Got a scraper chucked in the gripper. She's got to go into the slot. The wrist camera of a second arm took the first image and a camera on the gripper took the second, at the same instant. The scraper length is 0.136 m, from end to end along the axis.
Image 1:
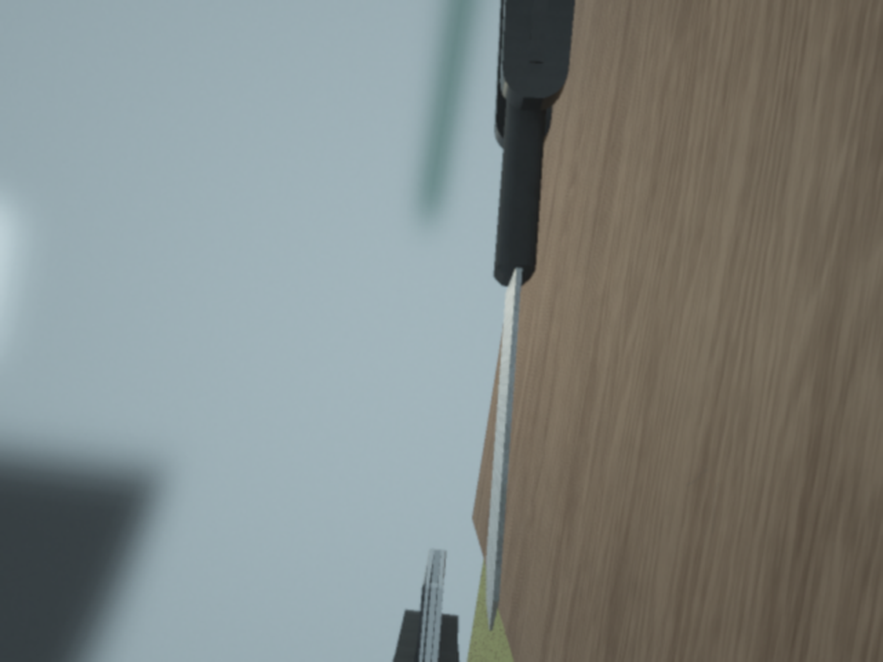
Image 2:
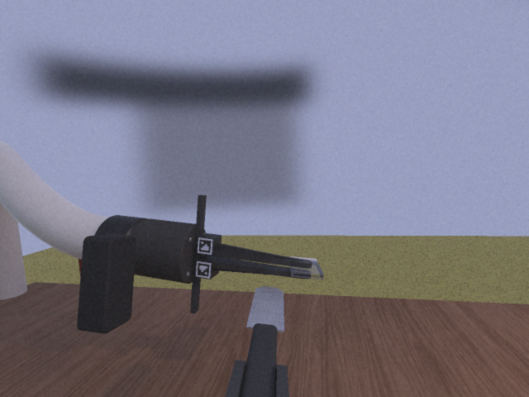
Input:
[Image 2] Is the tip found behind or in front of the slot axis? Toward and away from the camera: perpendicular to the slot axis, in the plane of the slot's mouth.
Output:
Behind
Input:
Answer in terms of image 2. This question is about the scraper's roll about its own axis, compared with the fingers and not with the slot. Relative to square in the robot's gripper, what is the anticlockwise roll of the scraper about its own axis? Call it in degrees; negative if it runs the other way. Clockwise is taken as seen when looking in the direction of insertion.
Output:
-1
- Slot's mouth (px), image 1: [435, 565]
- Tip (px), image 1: [489, 617]
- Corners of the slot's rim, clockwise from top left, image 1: [434, 549], [441, 550], [437, 583], [429, 582]
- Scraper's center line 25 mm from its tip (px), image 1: [498, 492]
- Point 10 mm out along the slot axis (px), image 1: [438, 527]
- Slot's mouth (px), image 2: [307, 275]
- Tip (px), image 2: [269, 287]
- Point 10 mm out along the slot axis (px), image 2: [308, 279]
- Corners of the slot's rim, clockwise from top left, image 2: [293, 273], [321, 275], [321, 278], [293, 275]
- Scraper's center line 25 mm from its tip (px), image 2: [268, 298]
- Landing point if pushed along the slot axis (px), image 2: [269, 286]
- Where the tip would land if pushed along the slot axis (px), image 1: [488, 627]
